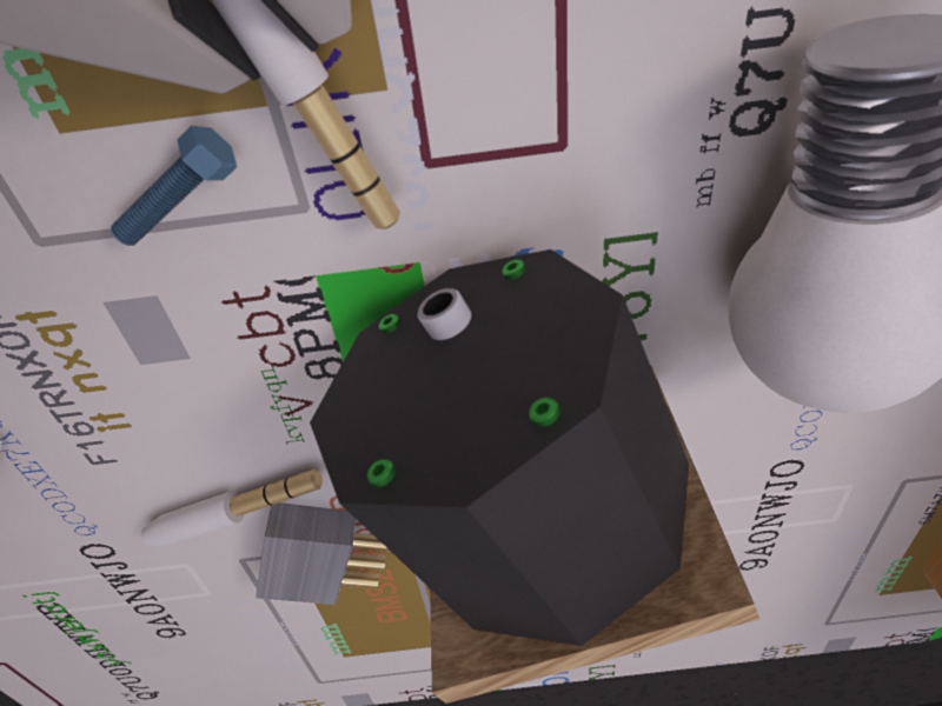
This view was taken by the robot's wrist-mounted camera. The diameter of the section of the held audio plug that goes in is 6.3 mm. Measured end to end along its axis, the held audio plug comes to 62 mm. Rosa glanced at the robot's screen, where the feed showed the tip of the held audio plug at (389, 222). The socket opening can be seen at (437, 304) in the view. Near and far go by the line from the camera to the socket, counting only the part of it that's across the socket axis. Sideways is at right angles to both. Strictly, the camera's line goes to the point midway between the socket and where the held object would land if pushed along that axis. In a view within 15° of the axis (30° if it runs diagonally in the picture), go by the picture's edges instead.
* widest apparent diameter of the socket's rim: 35 px
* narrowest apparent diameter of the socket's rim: 18 px
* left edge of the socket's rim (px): (423, 313)
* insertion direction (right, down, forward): [0.43, 0.67, 0.61]
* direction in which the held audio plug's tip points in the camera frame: [0.43, 0.67, 0.60]
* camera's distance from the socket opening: 12.9 cm
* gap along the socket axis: 14.6 mm
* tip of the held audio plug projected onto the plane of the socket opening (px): (423, 275)
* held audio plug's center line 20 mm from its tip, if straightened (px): (335, 138)
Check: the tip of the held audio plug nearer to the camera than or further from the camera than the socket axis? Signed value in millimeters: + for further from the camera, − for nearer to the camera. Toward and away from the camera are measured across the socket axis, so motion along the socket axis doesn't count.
13.7
